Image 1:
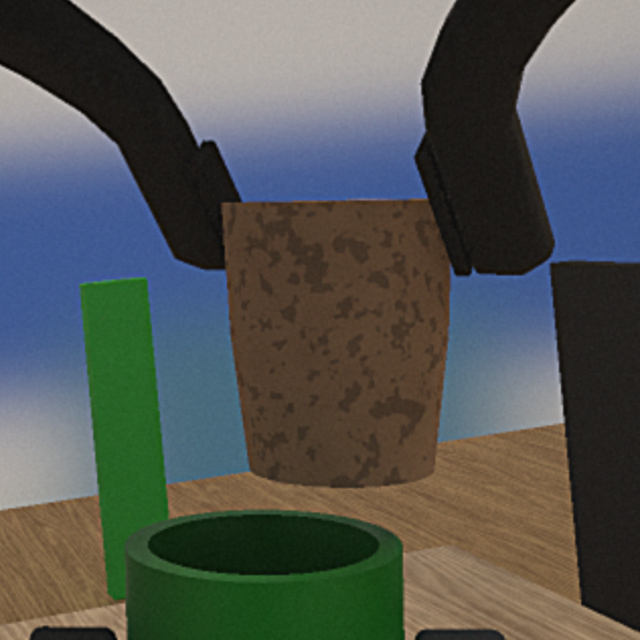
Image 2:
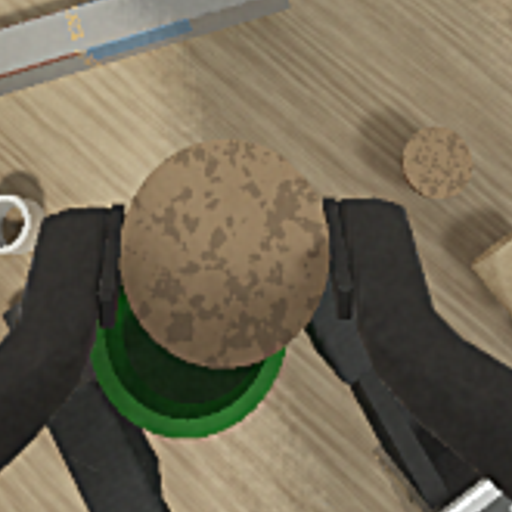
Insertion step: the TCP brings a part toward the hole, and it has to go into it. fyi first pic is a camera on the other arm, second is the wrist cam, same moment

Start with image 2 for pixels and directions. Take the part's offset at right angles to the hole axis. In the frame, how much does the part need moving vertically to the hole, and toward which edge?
7.3 mm, toward the bottom edge

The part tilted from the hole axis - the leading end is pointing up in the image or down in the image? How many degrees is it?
0 degrees

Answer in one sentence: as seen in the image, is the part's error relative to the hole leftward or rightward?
Its error is rightward.

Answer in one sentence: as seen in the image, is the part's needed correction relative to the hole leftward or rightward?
Its needed correction is leftward.

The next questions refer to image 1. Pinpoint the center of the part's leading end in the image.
(340, 467)

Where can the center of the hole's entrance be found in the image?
(262, 542)

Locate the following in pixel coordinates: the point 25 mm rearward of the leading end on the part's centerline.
(336, 217)

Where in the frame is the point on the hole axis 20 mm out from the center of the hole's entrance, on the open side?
(258, 336)

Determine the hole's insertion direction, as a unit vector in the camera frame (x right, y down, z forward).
[0.02, 1.00, 0.00]

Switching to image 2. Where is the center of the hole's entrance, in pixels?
(188, 322)

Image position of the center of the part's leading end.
(225, 260)

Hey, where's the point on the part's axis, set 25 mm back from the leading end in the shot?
(225, 249)

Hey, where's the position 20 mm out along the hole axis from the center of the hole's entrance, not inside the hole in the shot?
(182, 323)

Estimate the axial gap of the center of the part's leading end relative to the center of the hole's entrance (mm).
6.5 mm

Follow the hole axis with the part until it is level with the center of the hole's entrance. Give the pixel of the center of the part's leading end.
(225, 262)

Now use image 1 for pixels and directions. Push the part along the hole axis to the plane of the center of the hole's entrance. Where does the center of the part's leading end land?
(342, 532)

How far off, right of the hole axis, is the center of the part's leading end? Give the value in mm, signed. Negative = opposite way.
7.8

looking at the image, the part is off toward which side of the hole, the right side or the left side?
the right side
